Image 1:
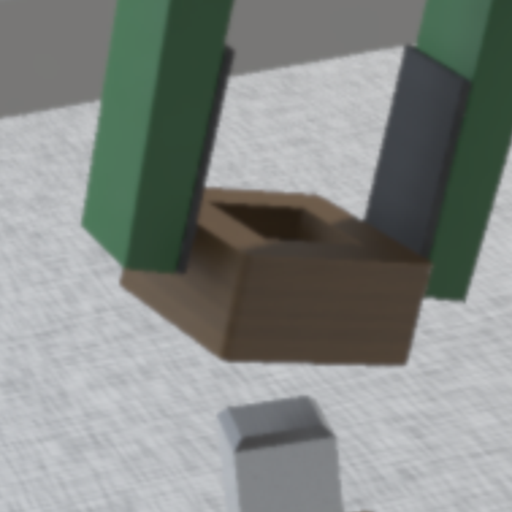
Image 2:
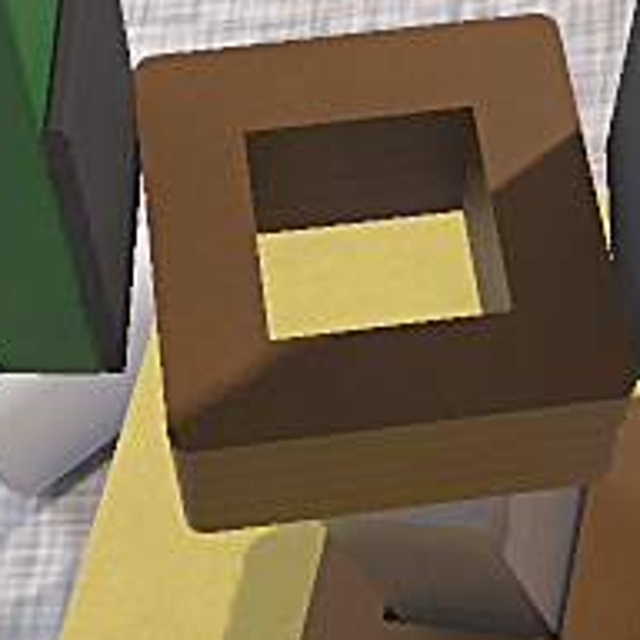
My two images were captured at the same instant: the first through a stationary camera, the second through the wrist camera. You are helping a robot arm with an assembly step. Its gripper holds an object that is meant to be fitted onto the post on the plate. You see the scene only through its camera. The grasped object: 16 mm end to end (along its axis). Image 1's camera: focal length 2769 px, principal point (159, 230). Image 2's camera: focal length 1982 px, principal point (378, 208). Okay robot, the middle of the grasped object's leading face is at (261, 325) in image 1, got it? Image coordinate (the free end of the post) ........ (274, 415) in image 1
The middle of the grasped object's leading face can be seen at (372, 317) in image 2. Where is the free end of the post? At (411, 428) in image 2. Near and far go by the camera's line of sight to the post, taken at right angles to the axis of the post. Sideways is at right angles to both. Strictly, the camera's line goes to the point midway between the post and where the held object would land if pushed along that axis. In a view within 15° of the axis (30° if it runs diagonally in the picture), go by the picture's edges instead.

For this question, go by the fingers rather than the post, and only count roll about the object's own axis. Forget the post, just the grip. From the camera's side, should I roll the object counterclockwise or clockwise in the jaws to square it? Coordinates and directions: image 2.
clockwise

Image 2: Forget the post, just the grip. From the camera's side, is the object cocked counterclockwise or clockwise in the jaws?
counterclockwise

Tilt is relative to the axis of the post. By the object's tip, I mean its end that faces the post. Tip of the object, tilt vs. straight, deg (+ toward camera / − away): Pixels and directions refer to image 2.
-11.7°

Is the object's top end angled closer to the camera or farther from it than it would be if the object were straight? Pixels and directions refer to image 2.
It's angled closer to the camera.

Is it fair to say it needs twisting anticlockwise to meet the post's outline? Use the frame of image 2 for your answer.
No

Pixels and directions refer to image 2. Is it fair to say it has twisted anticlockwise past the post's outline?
Yes

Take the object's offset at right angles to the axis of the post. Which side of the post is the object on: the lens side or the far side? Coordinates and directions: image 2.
the far side

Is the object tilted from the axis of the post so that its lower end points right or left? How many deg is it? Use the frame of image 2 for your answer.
Left, 14.0°
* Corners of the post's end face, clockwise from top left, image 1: (227, 407), (306, 394), (323, 424), (241, 437)
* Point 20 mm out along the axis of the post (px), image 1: (262, 292)
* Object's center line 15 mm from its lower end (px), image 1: (282, 232)
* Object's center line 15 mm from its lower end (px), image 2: (374, 228)
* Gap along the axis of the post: 13.4 mm
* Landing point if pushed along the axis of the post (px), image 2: (419, 390)
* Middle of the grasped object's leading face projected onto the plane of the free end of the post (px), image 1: (269, 407)
